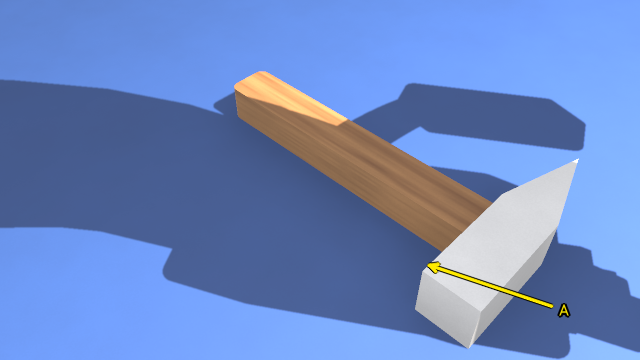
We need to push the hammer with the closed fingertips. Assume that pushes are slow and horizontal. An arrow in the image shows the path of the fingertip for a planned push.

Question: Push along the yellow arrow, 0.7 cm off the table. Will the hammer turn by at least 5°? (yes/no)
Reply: yes
